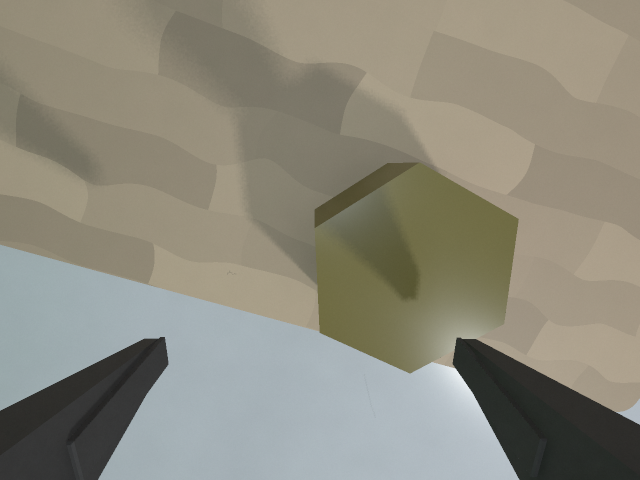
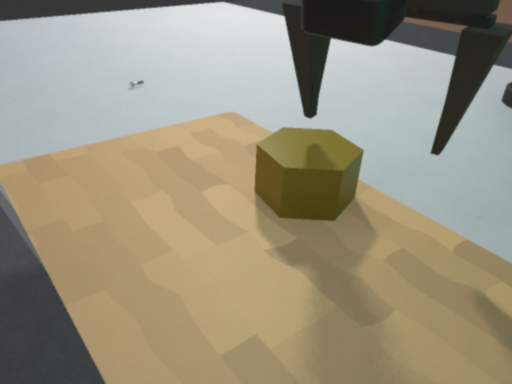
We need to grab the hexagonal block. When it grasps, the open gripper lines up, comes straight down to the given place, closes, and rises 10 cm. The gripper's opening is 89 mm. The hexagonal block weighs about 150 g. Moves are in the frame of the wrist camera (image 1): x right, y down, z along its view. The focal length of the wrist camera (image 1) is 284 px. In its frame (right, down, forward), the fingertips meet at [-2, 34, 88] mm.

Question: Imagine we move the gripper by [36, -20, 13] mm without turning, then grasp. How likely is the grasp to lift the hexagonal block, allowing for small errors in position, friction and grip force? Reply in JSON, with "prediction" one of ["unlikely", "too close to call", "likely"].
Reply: {"prediction": "too close to call"}

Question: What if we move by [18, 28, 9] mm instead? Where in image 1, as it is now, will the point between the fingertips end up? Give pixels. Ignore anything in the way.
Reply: [366, 421]

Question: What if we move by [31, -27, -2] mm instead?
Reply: [415, 263]

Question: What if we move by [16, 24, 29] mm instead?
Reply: [353, 381]

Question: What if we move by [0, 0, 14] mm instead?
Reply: [313, 335]

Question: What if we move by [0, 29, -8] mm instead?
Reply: [311, 462]

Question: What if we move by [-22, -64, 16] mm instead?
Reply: [253, 158]

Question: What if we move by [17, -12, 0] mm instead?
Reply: [367, 310]

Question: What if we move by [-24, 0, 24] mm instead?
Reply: [253, 326]
